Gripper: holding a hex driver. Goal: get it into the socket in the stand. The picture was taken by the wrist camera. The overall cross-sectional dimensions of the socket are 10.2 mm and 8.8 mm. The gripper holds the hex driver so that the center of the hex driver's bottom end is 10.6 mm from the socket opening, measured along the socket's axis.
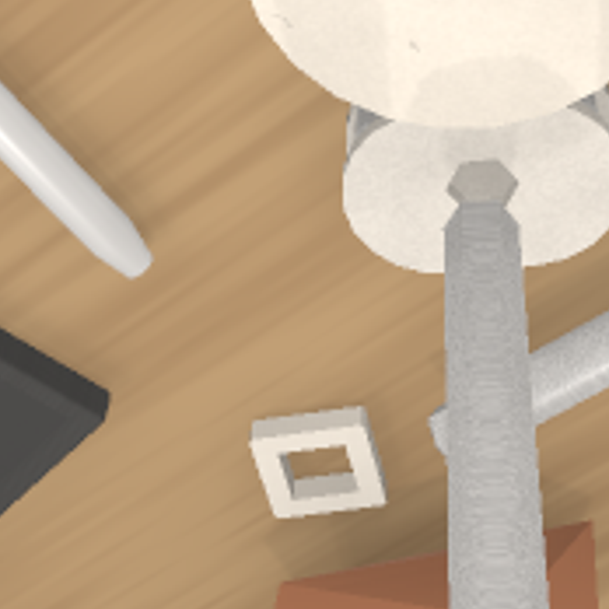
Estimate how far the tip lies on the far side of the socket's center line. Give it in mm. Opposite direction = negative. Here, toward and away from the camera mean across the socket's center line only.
-2
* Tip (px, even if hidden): (481, 223)
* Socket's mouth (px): (482, 186)
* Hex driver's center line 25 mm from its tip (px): (487, 363)
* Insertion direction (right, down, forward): [0.00, -0.52, 0.86]
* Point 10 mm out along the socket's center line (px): (485, 234)
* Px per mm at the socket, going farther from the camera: 5.8
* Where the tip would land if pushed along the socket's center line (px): (478, 172)
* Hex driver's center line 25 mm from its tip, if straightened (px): (487, 363)
